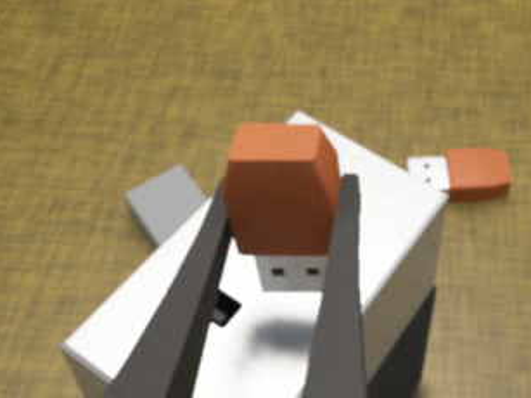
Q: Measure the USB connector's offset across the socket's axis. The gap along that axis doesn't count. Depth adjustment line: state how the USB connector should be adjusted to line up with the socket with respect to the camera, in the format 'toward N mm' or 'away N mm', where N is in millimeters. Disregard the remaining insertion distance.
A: away 7 mm
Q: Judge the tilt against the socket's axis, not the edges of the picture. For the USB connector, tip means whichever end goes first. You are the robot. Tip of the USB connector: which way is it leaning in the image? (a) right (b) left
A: a
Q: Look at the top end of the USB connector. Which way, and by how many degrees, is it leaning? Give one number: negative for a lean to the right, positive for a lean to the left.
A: +4°
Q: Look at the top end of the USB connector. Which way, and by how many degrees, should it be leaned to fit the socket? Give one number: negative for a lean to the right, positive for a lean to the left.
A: -4°
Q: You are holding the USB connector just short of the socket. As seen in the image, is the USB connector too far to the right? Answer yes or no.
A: Yes
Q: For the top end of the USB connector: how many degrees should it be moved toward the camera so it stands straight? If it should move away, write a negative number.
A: +8°
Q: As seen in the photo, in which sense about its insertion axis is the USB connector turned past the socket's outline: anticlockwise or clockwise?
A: anticlockwise
